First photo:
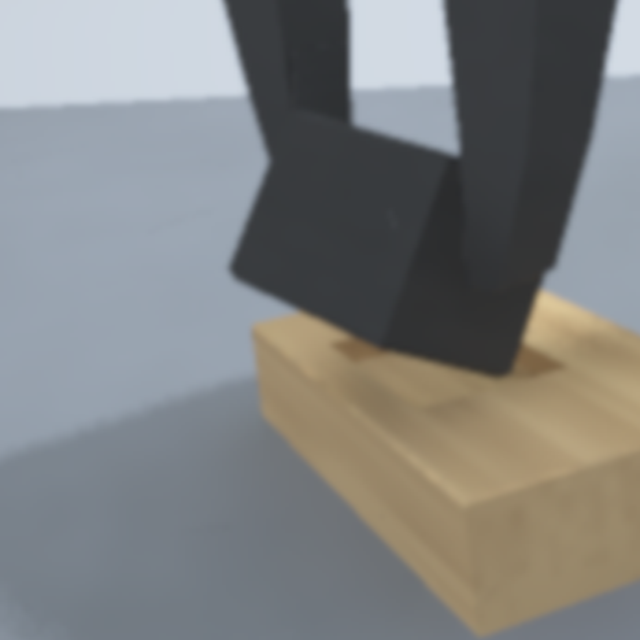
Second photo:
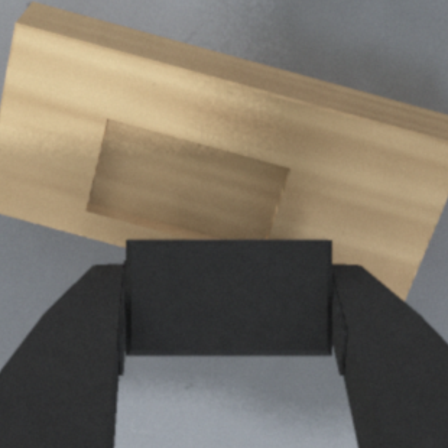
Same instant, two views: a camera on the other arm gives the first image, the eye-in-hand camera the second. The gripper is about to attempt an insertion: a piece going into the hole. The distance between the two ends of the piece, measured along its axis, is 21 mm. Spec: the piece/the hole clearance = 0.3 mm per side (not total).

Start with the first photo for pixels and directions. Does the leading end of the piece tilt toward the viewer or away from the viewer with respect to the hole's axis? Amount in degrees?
toward, 10.7 degrees
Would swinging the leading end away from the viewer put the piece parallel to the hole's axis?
yes
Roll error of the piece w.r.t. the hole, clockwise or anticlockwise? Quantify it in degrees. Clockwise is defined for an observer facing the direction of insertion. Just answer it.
anticlockwise, 15.5 degrees
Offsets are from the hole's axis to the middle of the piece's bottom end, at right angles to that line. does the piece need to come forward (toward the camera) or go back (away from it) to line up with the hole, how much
back, 14.0 mm
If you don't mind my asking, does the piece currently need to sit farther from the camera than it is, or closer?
farther
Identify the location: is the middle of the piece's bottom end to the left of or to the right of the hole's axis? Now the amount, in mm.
left, 8.7 mm
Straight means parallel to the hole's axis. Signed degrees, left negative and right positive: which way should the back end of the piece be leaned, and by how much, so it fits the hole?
-27.1°
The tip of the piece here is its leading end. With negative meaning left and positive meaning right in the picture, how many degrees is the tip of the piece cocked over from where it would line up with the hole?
-27.1°
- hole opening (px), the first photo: (442, 354)
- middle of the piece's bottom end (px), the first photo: (361, 328)
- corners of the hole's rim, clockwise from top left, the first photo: (328, 343), (463, 309), (568, 367), (416, 409)
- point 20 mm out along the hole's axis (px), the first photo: (422, 193)
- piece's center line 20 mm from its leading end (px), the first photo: (424, 157)
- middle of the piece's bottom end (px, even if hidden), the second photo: (223, 290)
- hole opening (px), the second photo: (186, 190)
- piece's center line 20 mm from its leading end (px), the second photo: (229, 297)
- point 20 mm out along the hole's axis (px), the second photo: (173, 245)
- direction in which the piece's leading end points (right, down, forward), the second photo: [0.00, 0.03, 1.00]
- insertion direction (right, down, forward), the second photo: [0.11, -0.45, 0.89]
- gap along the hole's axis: 8.7 mm
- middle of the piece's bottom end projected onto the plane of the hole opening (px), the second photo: (226, 265)
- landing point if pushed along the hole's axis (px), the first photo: (371, 404)
